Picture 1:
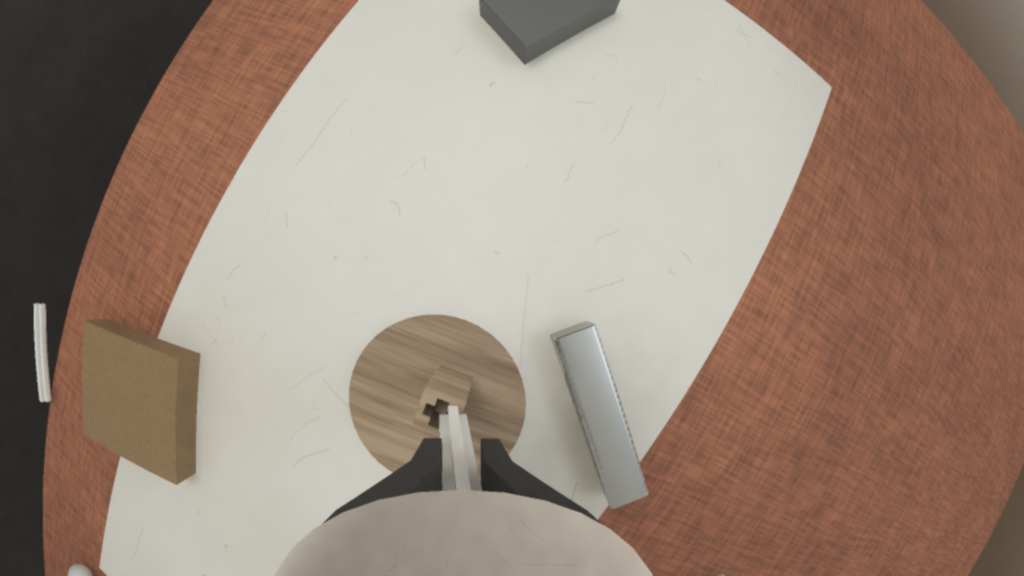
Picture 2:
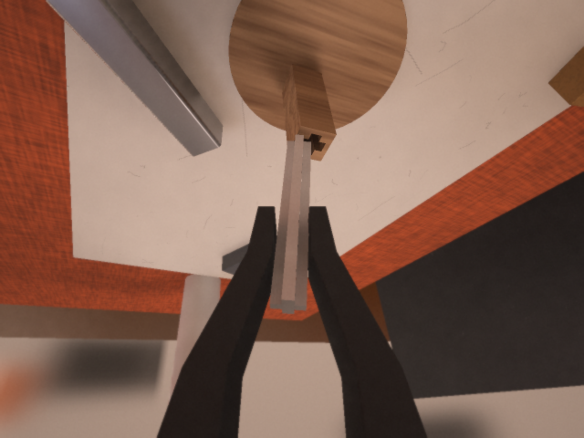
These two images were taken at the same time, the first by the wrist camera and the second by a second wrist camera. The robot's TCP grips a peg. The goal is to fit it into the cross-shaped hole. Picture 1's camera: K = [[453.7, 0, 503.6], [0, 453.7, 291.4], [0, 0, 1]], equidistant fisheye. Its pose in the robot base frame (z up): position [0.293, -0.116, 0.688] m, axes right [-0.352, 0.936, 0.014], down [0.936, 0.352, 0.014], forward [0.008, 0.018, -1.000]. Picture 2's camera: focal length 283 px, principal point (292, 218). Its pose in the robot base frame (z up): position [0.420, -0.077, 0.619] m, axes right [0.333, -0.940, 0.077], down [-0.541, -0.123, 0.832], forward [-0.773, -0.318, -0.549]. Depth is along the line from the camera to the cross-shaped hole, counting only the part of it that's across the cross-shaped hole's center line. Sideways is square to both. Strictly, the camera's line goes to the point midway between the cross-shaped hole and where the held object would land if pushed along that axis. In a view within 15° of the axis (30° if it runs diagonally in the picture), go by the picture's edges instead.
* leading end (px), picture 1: (452, 418)
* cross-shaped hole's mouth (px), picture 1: (438, 414)
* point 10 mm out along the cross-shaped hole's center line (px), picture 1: (434, 421)
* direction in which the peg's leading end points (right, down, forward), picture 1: [-0.15, -0.09, 0.98]
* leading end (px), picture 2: (299, 144)
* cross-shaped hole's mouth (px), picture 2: (311, 144)
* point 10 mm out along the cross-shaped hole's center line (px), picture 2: (314, 161)
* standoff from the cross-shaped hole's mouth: 1.0 mm
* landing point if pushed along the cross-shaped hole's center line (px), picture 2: (299, 143)
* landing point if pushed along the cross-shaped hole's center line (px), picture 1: (453, 417)

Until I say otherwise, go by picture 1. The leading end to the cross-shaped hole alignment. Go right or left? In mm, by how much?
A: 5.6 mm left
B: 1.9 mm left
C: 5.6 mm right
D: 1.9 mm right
A

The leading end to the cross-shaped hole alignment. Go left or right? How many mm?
left, 5.6 mm

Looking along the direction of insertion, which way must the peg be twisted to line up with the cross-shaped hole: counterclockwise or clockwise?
clockwise

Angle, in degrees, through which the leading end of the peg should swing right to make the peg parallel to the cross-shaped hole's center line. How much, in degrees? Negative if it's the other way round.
+9

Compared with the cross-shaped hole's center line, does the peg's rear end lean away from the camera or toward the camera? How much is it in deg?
away, 1 degree

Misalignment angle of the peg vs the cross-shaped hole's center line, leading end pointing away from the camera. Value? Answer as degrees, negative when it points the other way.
-1

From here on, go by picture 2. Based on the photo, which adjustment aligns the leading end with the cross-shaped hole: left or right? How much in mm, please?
right, 5.2 mm

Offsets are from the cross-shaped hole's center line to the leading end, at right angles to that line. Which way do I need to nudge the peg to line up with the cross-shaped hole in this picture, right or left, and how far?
Right, 5.2 mm
